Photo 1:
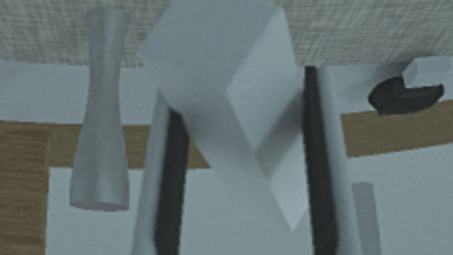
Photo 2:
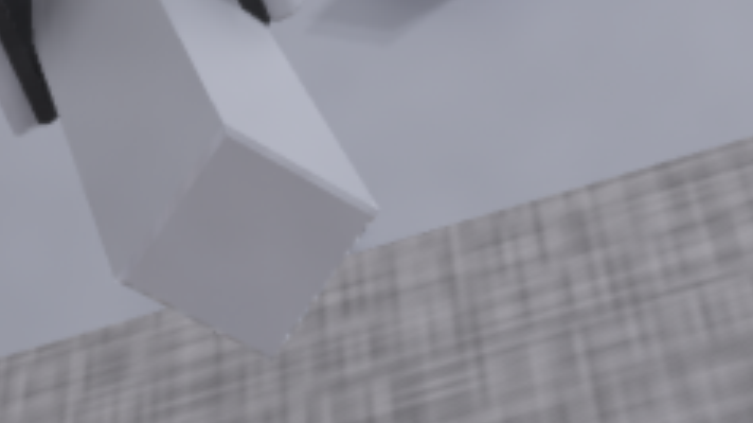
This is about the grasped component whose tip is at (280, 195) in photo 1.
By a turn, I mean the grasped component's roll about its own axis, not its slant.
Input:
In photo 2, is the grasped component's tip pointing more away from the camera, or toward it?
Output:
toward
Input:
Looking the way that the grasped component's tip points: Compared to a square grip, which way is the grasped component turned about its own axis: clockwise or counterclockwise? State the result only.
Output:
clockwise
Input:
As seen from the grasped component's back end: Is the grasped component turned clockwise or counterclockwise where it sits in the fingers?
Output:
clockwise
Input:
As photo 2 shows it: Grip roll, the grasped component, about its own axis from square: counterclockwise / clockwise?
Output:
counterclockwise
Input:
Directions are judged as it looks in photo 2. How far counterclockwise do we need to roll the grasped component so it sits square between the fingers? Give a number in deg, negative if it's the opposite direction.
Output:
-30
